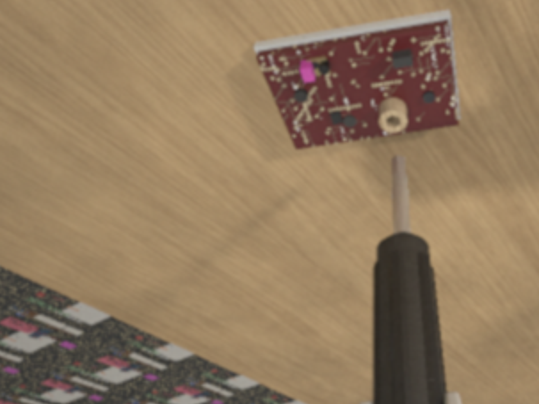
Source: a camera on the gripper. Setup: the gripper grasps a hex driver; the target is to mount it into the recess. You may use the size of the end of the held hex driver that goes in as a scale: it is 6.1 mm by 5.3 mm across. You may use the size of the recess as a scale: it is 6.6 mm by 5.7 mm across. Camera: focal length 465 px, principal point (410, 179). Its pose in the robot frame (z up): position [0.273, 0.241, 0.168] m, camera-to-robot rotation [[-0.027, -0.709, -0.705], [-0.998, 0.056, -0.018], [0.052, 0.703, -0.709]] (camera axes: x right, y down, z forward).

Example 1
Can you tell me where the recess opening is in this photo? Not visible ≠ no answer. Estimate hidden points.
(393, 121)

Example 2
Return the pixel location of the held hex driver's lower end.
(398, 160)

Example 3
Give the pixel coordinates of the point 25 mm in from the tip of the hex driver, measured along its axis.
(400, 207)

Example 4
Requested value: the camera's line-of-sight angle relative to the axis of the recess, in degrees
38

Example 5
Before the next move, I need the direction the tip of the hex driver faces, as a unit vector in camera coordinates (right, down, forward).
[-0.06, -0.71, 0.70]

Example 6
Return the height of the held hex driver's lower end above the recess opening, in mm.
11

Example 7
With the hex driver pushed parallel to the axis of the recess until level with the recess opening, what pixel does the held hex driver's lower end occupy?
(397, 141)

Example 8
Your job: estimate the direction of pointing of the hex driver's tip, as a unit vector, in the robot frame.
[0.01, 0.00, -1.00]

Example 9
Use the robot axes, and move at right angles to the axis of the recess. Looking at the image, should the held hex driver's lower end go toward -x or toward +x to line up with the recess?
+x

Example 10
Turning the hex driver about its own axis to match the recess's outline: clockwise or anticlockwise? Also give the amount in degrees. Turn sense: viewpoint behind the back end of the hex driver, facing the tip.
Hard to tell from this view: somewhere between 28° clockwise and 6° anticlockwise. I'd look again from closer, or from another side.

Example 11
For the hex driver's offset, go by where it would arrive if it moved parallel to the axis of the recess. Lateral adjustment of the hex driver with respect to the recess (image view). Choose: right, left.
Left

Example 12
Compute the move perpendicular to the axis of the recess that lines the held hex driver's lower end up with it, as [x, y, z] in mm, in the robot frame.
[10.5, 1.1, 0.0]

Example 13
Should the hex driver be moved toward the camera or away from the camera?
toward the camera

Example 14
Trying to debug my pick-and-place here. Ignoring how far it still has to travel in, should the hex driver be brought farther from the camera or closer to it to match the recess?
Closer

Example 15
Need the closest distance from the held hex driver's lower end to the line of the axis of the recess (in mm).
11
